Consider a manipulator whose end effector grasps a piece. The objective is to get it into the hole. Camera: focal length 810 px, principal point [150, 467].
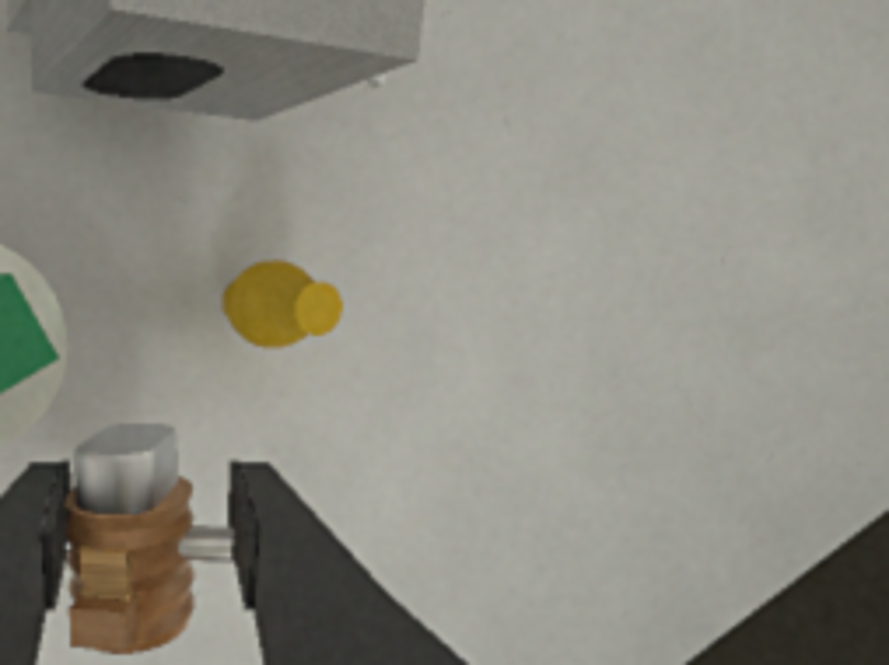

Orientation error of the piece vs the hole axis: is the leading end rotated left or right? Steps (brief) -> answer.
Leading end at [127, 437]
30 mm back along its center line: [132, 578]
If it were straight, that would be at [120, 579]
The difference has a component of 11.4 px right
At about 4.82 px/mm, that's 11.4 / 4.82 = 2.4 mm
Its tail end leans asin(2.4 / 30) = 5° that way, so its leading end points left
So: left

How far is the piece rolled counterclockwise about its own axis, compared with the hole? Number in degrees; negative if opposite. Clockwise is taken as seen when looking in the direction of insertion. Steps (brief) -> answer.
Across its leading end, its midline runs from [91, 436] to [164, 438]
Matched to the hole, that would run from [90, 441] to [163, 434]
So it's rolled about 34° counterclockwise
So: 34

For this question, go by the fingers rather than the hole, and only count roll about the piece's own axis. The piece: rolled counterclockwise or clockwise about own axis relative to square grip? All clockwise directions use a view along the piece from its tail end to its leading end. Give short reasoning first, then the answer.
Across its leading end, its midline runs from [91, 436] to [164, 438]
Square in the fingers, that would run from [89, 438] to [165, 436]
So it's rolled about 15° counterclockwise
So: counterclockwise

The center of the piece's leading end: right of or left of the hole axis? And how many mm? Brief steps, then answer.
Leading end at [127, 437], hole at [149, 79]
Gap along the axis ≈ 65.4 mm
Pushed straight in, it lands at [144, 82]
Its miss has a component of 4.4 px left
Scale that way ≈ 5.58 px/mm
Offset = 4.4 / 5.58 = 0.8 mm
So: 0.8 mm left

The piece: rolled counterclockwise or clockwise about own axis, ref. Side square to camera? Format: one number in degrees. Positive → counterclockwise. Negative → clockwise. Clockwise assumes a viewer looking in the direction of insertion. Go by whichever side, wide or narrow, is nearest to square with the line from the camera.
17

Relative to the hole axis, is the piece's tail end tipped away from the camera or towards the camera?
away

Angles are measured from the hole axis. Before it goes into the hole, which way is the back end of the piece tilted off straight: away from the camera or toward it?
The back end is tilted 2° away from the camera.

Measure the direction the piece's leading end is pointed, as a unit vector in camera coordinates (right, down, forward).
[-0.03, -0.97, -0.25]

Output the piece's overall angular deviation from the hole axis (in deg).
5
